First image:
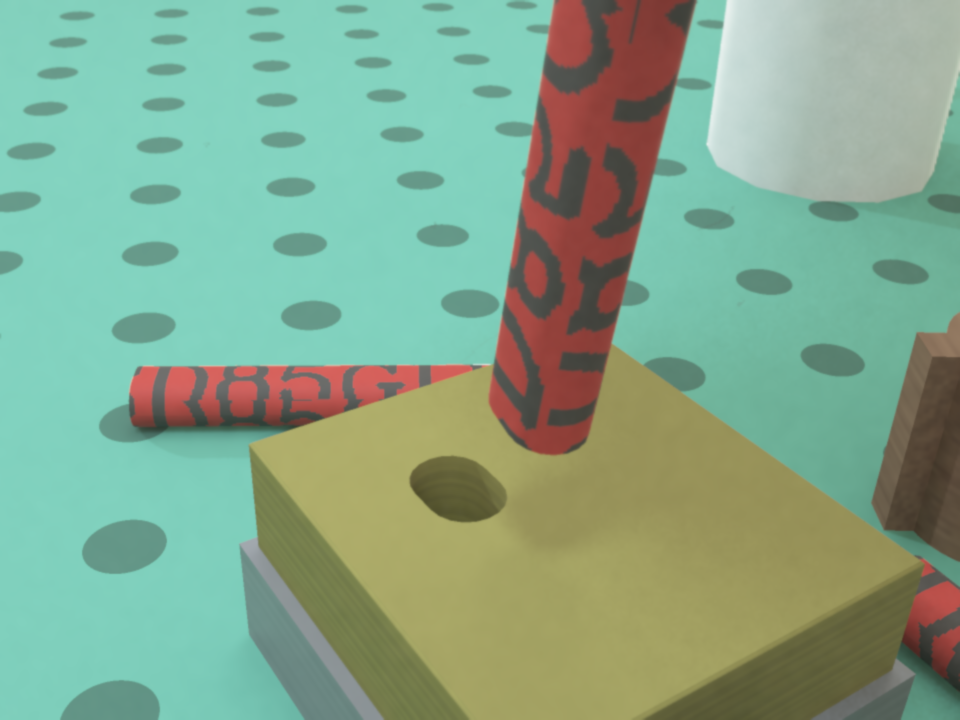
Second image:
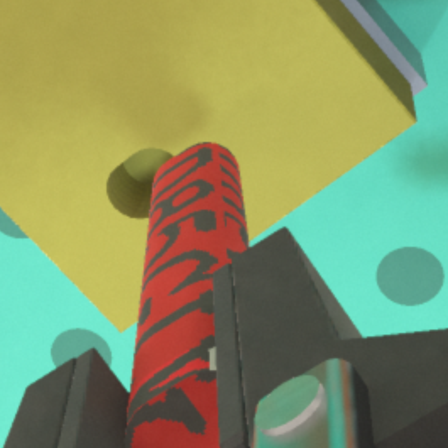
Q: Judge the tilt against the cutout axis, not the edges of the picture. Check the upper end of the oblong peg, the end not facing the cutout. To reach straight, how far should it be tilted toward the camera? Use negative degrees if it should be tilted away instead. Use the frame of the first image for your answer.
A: -8°

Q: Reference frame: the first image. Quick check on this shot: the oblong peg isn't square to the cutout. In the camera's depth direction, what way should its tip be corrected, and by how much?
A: Toward the camera, 8°

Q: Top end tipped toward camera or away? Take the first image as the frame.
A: toward

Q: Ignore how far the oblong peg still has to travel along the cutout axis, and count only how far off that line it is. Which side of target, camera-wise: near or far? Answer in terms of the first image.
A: Near.

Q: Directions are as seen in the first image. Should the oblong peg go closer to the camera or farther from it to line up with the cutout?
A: Farther

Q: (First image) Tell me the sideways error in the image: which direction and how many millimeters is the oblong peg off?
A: Right, 9 mm

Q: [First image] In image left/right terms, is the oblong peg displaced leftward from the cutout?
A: No

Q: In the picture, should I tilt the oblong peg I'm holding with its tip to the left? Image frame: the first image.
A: No

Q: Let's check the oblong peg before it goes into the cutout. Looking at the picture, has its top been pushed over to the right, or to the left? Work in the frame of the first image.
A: Right

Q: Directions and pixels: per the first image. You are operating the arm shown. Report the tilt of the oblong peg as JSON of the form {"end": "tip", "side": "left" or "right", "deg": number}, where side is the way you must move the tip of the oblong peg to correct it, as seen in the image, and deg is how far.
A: {"end": "tip", "side": "right", "deg": 5}

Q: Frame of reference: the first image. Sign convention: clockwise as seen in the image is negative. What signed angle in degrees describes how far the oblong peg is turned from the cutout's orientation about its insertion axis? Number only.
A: -7
